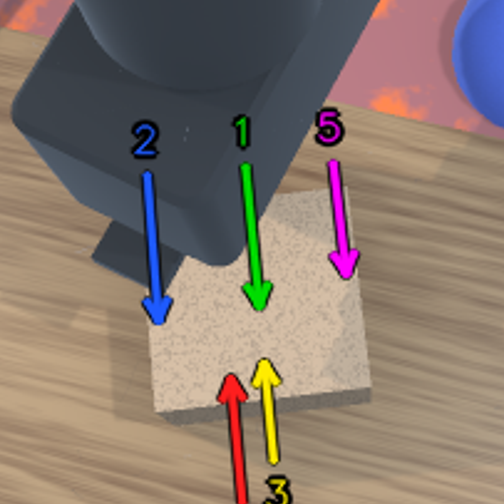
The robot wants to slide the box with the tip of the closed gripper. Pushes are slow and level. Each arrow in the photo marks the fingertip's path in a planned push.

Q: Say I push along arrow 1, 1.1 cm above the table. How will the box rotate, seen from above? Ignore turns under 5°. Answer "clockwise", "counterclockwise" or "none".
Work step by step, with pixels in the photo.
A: The push goes from (245, 166) to (259, 305).
In the photo, it goes mostly down.
The center of mass is at (258, 309).
The push's line passes through the center of mass.
Pushing down, through the center of mass, slides it with almost no turn.
Answer: none
